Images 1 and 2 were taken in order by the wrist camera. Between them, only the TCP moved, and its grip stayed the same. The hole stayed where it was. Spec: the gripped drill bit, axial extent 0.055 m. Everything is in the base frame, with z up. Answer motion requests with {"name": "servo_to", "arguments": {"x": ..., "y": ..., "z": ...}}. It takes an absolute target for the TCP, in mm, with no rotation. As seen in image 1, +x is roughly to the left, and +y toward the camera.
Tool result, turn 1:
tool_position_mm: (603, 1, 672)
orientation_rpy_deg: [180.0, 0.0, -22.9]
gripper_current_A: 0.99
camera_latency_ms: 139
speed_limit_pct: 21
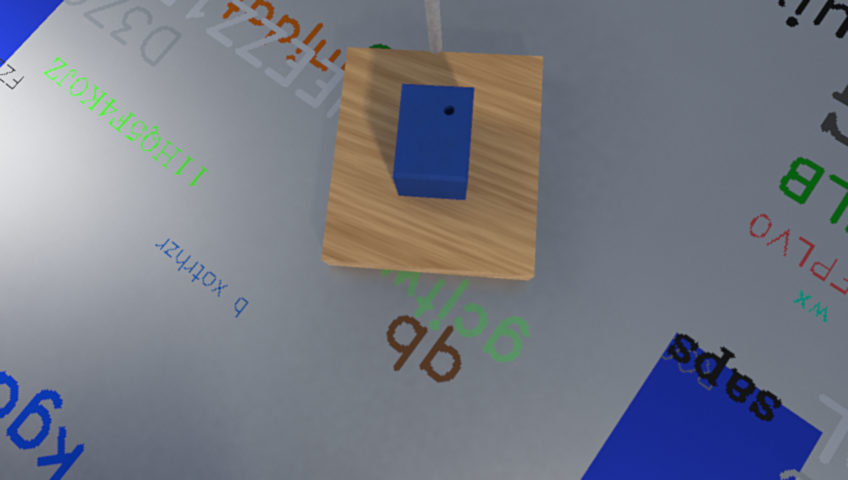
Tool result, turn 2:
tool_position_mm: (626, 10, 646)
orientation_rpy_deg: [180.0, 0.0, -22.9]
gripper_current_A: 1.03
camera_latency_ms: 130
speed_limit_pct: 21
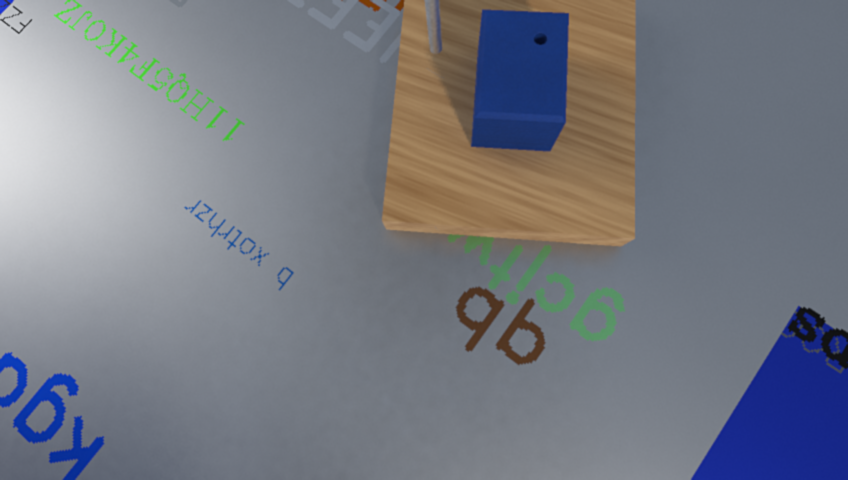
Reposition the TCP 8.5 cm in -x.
{"name": "servo_to", "arguments": {"x": 541, "y": 10, "z": 646}}
